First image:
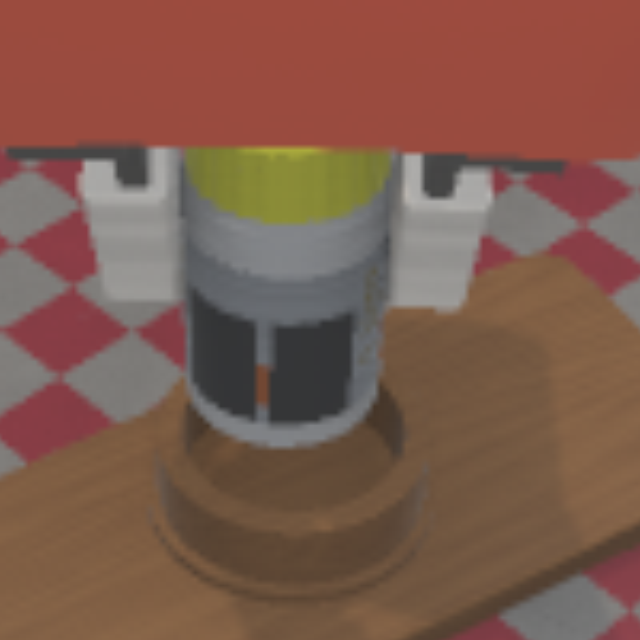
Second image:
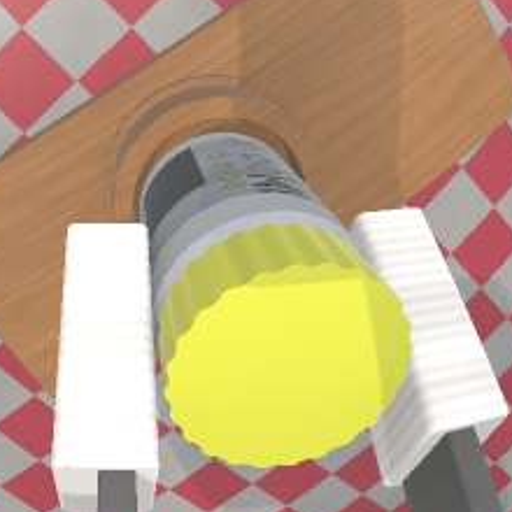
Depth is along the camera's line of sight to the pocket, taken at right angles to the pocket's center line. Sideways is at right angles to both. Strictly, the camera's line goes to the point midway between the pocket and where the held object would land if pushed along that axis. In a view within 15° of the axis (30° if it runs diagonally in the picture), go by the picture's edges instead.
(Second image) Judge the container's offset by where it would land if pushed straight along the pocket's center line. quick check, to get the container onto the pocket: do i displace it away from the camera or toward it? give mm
away from the camera, 3 mm
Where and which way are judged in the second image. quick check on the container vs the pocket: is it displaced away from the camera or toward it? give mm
toward the camera, 3 mm
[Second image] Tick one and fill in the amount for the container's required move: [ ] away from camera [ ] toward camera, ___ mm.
Away from camera, 3 mm
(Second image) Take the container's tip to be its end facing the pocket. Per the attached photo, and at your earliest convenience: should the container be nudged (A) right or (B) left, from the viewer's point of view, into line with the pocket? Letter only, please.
A
